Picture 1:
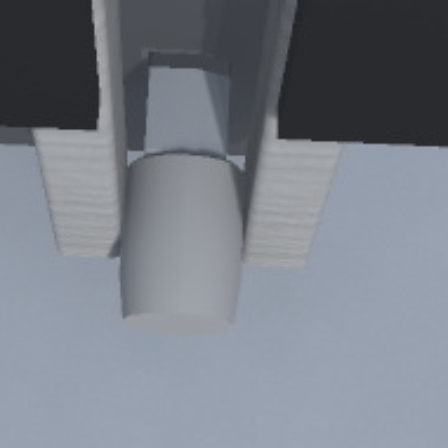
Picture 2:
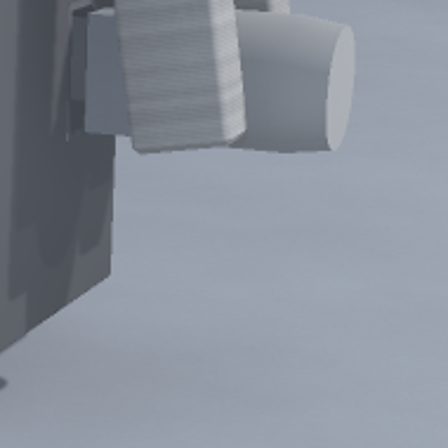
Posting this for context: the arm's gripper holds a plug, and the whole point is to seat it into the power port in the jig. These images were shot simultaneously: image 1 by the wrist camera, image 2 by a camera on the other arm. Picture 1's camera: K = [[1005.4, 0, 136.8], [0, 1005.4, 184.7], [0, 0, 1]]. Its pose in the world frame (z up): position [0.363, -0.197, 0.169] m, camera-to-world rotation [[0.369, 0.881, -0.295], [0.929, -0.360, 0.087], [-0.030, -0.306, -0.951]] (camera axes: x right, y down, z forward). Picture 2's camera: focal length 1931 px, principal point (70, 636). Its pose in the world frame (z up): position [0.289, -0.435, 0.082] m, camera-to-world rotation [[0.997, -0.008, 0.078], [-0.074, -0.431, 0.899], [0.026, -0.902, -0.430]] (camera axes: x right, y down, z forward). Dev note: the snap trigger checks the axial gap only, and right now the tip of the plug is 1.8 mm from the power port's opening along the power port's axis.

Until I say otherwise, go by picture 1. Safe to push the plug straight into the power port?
Yes. It's lined up and straight, so push it straight in.
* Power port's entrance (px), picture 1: (189, 77)
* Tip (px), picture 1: (189, 89)
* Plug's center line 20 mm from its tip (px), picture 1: (182, 229)
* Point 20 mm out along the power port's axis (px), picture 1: (182, 216)
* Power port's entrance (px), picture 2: (85, 66)
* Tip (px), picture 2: (98, 67)
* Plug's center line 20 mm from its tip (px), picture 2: (244, 80)
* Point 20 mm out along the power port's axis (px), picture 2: (230, 79)
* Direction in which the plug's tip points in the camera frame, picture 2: [-0.93, -0.17, 0.31]
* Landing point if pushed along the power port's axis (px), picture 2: (85, 66)
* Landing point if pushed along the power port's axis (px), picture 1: (189, 77)
